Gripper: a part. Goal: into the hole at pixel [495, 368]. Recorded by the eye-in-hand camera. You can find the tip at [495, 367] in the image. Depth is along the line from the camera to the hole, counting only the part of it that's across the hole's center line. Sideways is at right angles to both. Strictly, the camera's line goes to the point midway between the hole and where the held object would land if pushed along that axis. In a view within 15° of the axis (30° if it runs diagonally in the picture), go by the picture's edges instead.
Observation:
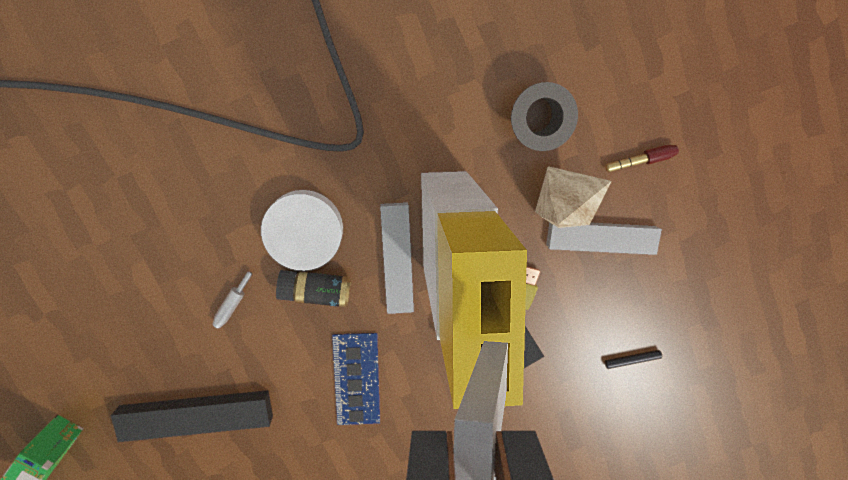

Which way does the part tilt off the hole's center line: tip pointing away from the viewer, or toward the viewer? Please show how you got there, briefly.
Tip at [495, 367]
50 mm back along its center line: [484, 413]
If it were straight, that would be at [526, 451]
The difference has a component of 43.5 px toward the viewer
At about 2.91 px/mm, that's 43.5 / 2.91 = 14.9 mm
Its back end leans asin(14.9 / 50) = 17° that way, so its tip points away from the viewer
Answer: away
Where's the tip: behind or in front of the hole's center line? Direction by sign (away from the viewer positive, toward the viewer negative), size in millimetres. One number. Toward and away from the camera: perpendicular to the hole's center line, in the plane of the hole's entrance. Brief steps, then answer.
Tip at [495, 367], hole at [495, 368]
Gap along the axis ≈ 21.4 mm
Pushed straight in, it lands at [485, 342]
Its miss has a component of 27.6 px toward the viewer
Scale that way ≈ 2.12 px/mm
Offset = 27.6 / 2.12 = 13.0 mm
Answer: -13.0
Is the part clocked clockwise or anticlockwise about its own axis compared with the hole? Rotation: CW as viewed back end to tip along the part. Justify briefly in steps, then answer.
Across its tip, its midline runs from [483, 366] to [507, 368]
Matched to the hole, that would run from [483, 367] to [507, 368]
So it's rolled about 2° clockwise
Answer: clockwise
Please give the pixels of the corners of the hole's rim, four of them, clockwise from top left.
[480, 344], [509, 342], [508, 391], [480, 393]
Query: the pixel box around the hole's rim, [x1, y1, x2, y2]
[480, 342, 509, 393]
